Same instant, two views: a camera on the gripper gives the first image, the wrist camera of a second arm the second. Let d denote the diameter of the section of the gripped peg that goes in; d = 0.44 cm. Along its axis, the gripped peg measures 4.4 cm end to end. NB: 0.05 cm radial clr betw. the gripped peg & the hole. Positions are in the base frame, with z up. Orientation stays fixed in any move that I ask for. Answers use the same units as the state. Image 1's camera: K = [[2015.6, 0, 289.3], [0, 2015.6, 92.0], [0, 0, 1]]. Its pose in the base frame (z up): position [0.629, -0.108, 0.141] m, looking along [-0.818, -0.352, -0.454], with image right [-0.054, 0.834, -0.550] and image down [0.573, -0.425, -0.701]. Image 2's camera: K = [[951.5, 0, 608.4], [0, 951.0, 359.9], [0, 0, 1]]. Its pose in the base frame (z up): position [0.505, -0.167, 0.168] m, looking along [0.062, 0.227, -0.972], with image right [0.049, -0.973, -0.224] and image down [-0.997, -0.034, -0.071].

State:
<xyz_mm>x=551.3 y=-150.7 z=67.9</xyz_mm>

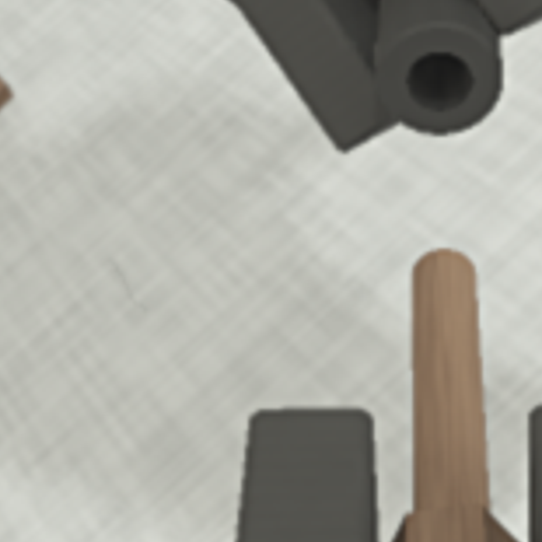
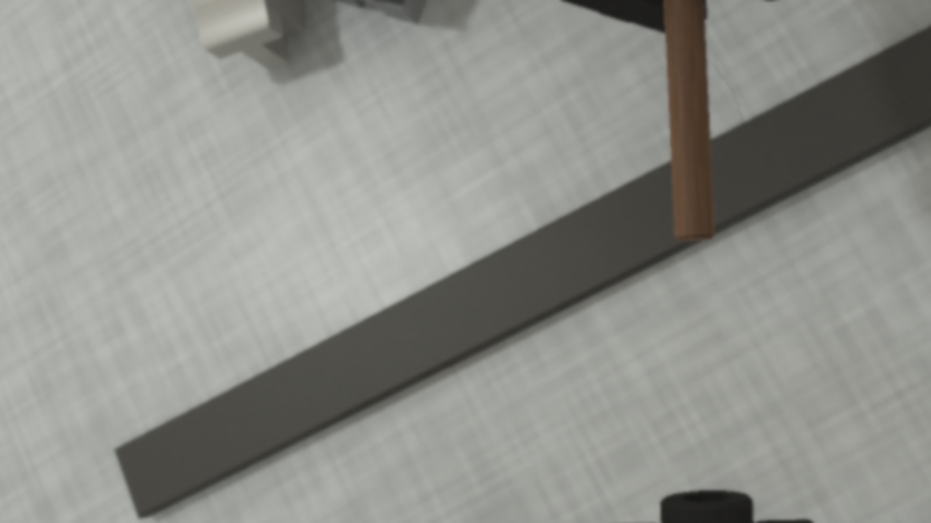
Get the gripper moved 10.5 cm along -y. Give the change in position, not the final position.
x=0.0 y=-105.0 z=0.0

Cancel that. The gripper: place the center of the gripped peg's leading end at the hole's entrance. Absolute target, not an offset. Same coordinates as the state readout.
x=523.1 y=-152.7 z=64.7
